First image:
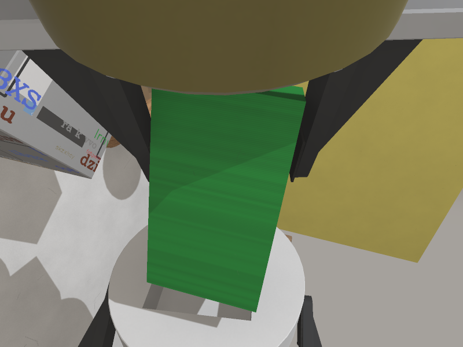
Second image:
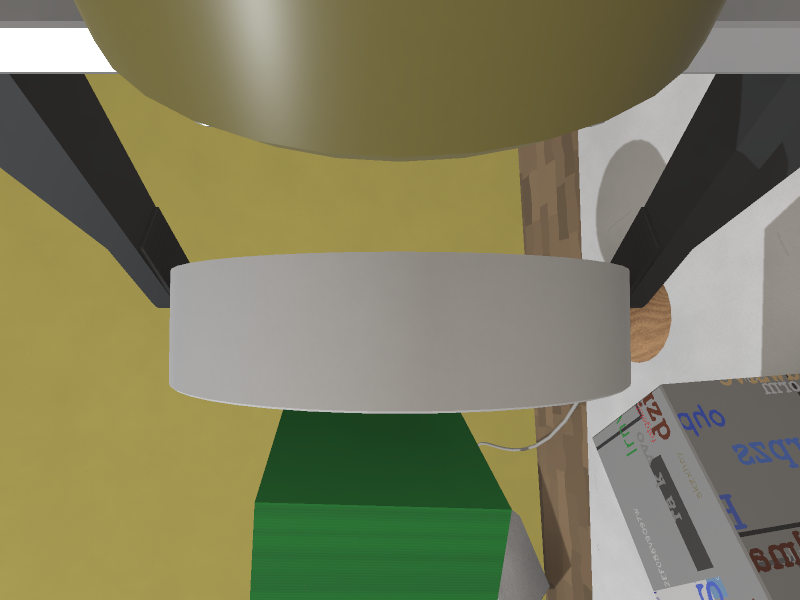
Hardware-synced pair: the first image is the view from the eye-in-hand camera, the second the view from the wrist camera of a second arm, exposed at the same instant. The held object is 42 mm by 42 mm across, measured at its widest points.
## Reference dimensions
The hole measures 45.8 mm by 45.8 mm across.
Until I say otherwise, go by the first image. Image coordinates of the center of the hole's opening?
(205, 267)
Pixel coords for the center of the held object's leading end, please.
(214, 260)
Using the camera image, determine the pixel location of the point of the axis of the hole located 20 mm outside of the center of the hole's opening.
(204, 239)
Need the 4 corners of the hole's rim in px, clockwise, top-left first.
(172, 228), (255, 236), (251, 320), (142, 308)
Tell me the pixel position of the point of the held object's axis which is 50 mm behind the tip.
(230, 152)
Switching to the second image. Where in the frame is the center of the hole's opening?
(405, 372)
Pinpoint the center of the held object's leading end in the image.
(379, 443)
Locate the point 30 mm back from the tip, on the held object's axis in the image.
(366, 572)
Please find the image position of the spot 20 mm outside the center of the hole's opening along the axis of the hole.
(405, 466)
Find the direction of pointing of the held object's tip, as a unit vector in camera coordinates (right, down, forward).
[0.10, -0.98, -0.19]
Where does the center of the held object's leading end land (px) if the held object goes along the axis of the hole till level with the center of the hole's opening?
(379, 375)
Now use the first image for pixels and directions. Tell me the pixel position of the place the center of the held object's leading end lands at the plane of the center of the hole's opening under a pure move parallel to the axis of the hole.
(215, 279)
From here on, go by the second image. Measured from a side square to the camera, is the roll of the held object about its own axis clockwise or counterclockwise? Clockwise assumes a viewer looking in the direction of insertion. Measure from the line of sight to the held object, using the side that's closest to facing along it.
Clockwise
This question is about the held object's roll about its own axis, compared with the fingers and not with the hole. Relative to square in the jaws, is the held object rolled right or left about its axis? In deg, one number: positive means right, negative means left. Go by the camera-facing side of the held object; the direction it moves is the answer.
13
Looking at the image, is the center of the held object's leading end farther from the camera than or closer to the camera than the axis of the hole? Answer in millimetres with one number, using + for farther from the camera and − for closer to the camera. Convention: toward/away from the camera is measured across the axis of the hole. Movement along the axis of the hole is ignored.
-6
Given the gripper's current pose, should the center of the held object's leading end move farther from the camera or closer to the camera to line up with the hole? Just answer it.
Farther
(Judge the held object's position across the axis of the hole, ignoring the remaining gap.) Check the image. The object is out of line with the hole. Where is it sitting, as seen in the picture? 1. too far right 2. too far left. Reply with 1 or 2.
2
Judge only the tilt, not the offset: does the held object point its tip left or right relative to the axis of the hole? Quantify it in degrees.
Right, 6°
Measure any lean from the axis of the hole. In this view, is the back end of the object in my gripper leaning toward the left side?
Yes
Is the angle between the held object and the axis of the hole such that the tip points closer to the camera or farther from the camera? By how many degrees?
Closer, 13°
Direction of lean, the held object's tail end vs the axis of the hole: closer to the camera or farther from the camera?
Farther
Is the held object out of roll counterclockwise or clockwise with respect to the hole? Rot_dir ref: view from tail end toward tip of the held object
Clockwise
